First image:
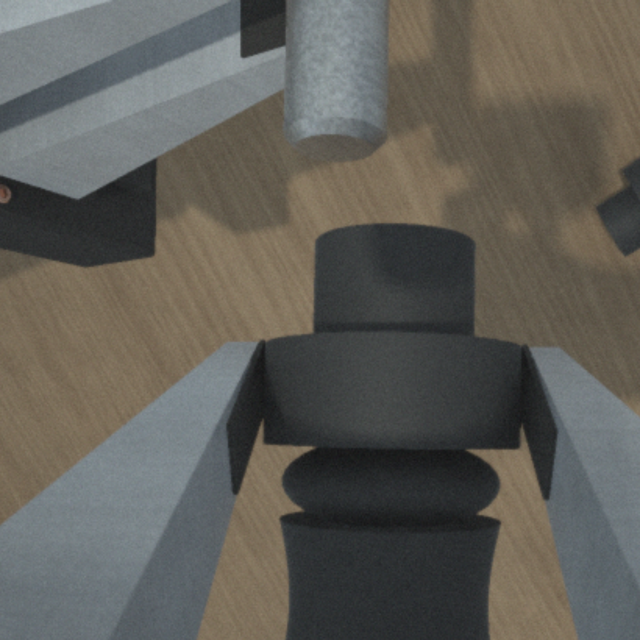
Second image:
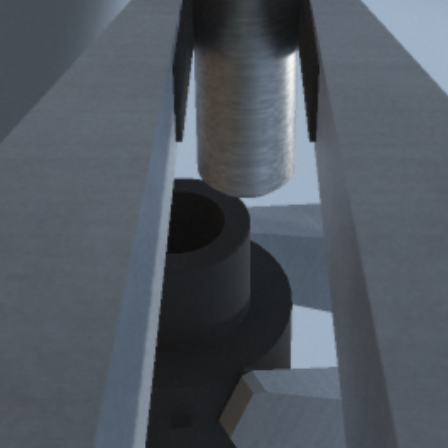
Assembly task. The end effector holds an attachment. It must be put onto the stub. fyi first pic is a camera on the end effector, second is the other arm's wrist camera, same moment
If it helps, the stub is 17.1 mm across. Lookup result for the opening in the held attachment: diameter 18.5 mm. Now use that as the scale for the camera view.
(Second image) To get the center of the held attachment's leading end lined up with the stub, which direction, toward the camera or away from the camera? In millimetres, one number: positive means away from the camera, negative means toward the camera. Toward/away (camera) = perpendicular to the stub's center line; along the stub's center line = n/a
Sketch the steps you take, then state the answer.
The second image: leading end at (175, 221), stub at (246, 175)
The first image: leading end at (395, 243), stub at (335, 148)
Let g be the gap along the axis, d the offset away from the second image's camera, and s the offset to the right in the second image
s ≈ -13.0 mm
In the second image it looks 8.4 mm out along the axis: 0.82 g - 0.58 d - 0.03 s = 8.4
In the first image it looks 11.0 mm across the axis (right is positive): 0.86 d - 0.51 s = 11.0
Solving: g = 13.4 mm, d = 5.1 mm
So: -5.1
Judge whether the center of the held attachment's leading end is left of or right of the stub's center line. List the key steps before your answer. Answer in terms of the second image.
Leading end at (175, 221), stub at (246, 175)
Gap along the axis ≈ 13.4 mm
Pushed straight on, it lands at (173, 161)
Its miss has a component of 72.7 px left
Scale that way ≈ 5.59 px/mm
Offset = 72.7 / 5.59 = 13.0 mm
So: Left
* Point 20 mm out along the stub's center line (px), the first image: (332, 268)
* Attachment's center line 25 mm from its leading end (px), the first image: (392, 384)
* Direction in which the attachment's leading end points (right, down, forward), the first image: [0.02, -1.00, 0.05]
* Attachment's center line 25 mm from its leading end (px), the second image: (180, 321)
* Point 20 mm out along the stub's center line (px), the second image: (246, 264)
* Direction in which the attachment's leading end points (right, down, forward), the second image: [-0.01, -0.91, -0.42]
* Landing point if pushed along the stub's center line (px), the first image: (396, 168)
